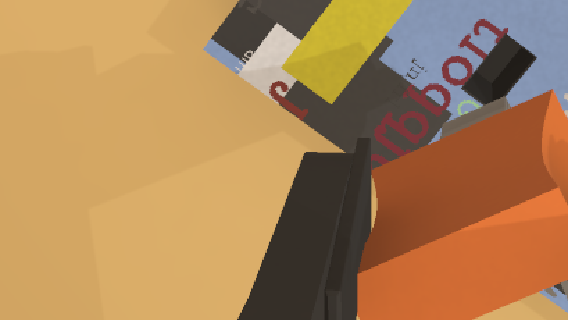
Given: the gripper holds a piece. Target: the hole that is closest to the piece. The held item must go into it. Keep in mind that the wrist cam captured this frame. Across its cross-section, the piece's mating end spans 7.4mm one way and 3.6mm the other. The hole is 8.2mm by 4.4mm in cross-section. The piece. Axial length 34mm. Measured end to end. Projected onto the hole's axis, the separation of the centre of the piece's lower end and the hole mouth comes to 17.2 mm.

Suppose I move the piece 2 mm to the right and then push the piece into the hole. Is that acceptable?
No. Swing the piece's back end 2° nearer to the camera, pivoting on its tip. Roll it 26° anticlockwise, as seen from its back end. Then make that move, and slide it straight in.

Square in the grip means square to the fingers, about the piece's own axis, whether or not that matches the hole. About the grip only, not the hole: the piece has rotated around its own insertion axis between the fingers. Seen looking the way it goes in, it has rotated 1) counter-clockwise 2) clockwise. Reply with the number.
1

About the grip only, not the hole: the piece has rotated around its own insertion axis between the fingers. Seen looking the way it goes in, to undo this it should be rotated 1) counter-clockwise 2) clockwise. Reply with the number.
2
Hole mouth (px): (498, 73)
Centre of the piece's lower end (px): (481, 123)
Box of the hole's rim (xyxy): [463, 35, 535, 109]
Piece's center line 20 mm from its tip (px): (474, 202)
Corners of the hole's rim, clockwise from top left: (505, 35), (535, 57), (492, 109), (463, 88)
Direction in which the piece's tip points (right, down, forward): [0.04, -0.30, 0.95]
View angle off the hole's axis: 17°
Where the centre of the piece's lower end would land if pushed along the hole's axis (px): (481, 76)
